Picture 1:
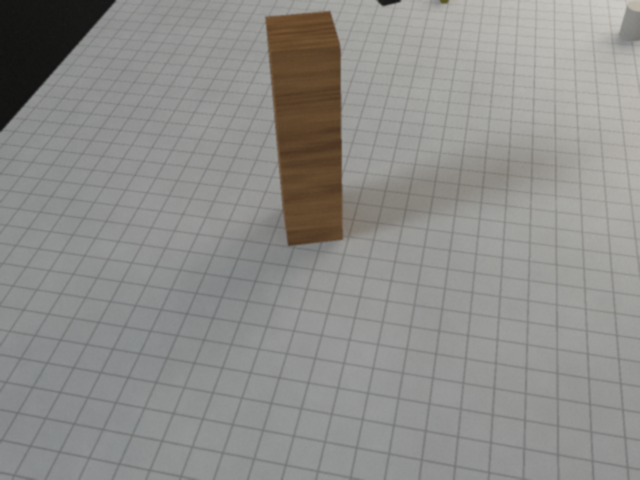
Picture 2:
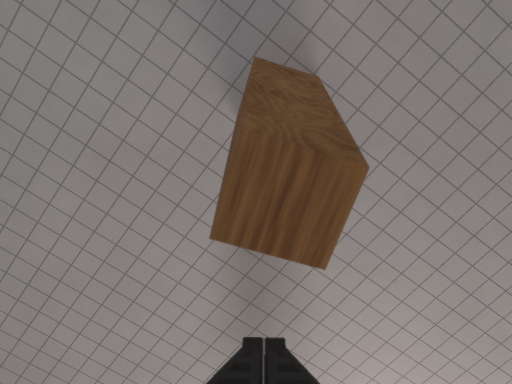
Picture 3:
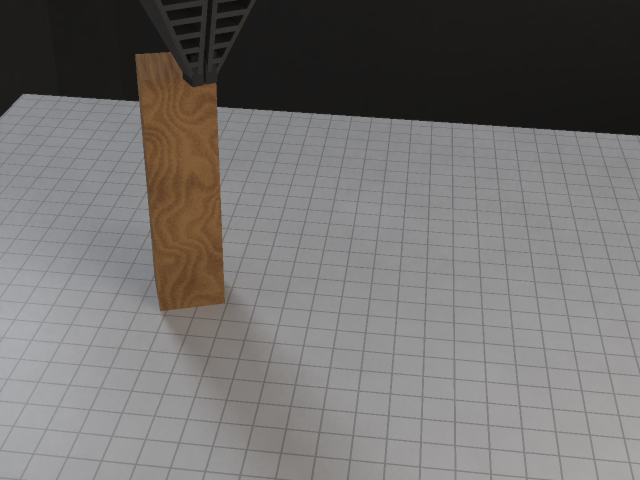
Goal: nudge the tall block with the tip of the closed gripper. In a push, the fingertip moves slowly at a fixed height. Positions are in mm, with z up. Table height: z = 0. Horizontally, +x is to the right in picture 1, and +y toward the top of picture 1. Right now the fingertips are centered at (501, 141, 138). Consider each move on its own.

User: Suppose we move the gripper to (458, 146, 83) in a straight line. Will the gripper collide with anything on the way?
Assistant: Yes

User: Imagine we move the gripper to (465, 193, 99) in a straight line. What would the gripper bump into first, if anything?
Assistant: Nothing
